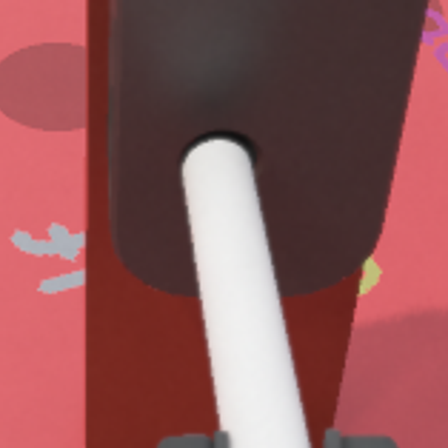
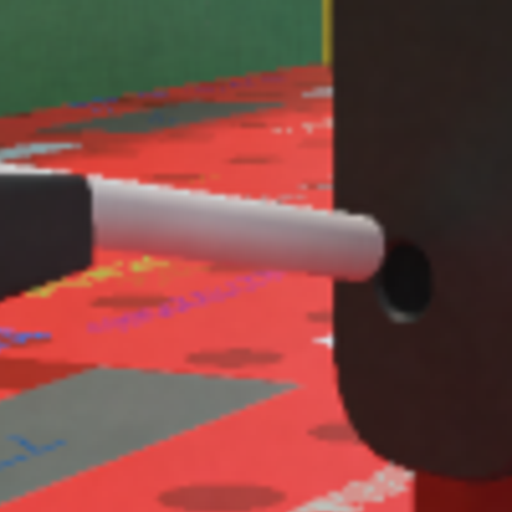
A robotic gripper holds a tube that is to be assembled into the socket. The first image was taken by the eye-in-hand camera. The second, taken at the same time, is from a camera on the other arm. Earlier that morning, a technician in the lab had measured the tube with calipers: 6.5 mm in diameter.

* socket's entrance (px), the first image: (220, 163)
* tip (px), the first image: (216, 170)
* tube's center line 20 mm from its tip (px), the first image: (238, 289)
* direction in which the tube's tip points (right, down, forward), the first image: [-0.06, -0.67, 0.74]
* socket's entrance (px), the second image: (403, 280)
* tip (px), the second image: (359, 248)
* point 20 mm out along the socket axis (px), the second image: (256, 304)
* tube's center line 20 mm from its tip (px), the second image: (214, 229)
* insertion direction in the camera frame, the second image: [0.75, -0.13, 0.64]
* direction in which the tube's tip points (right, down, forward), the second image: [0.73, 0.07, 0.68]
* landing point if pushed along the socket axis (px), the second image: (396, 243)
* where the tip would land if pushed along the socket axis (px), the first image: (213, 134)

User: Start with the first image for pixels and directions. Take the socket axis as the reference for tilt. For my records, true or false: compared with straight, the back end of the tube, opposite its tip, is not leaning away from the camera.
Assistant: True

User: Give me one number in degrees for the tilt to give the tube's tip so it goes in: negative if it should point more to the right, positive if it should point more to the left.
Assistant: -2.7°

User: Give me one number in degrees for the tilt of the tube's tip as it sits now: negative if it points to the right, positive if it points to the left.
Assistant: +2.7°

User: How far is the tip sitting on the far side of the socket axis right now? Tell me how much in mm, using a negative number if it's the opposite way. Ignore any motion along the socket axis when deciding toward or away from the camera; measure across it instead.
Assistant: -3.8

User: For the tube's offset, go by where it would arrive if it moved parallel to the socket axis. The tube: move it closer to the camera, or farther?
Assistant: Farther

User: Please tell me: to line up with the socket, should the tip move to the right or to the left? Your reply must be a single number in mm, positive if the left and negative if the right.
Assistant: -0.4

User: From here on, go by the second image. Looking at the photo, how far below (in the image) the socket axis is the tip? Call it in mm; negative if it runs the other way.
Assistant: -3.8
